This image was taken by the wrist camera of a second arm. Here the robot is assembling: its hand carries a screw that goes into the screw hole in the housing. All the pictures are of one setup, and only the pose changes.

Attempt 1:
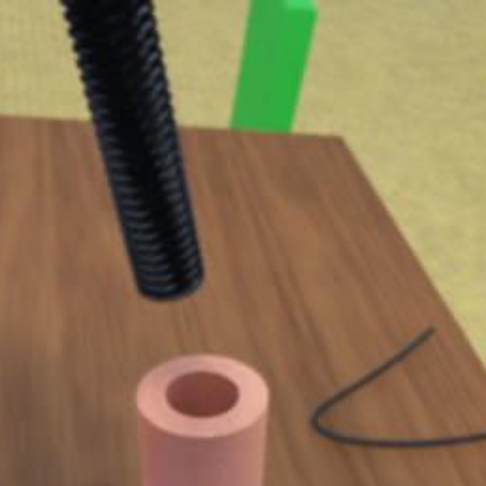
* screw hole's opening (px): (202, 393)

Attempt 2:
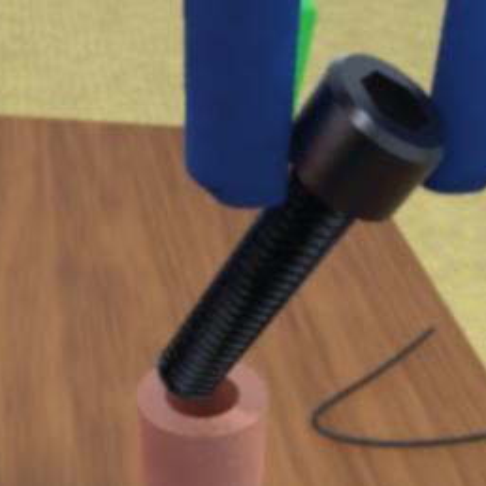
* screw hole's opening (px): (202, 393)

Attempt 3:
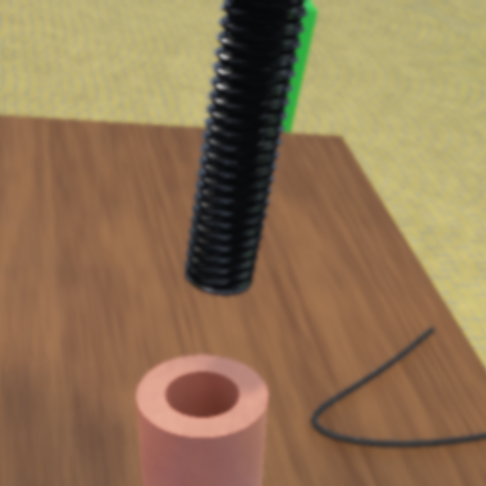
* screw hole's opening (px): (202, 393)
